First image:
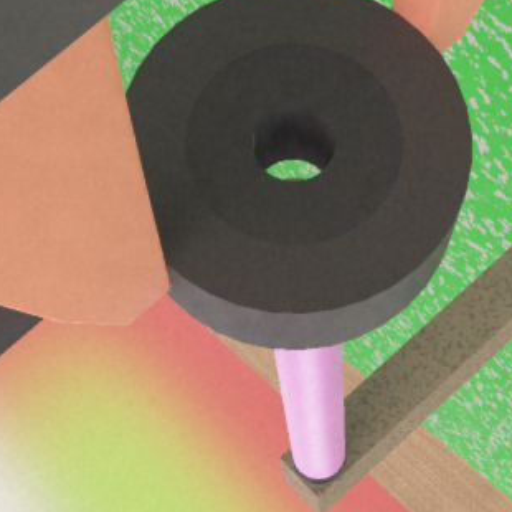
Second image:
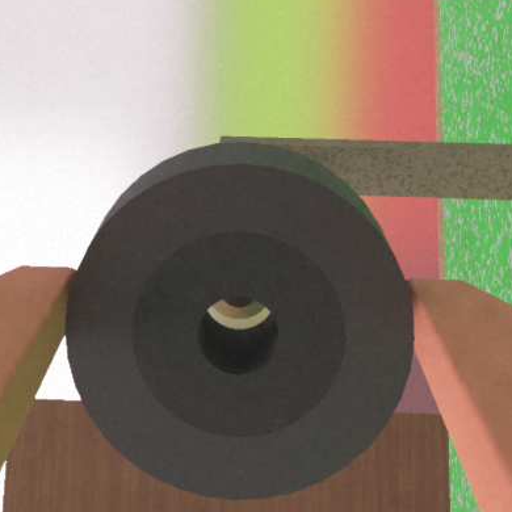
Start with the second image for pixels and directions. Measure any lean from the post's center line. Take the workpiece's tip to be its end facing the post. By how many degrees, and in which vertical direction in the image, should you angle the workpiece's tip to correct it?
4° down

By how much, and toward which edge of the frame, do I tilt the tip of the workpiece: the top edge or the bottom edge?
4° toward the bottom edge
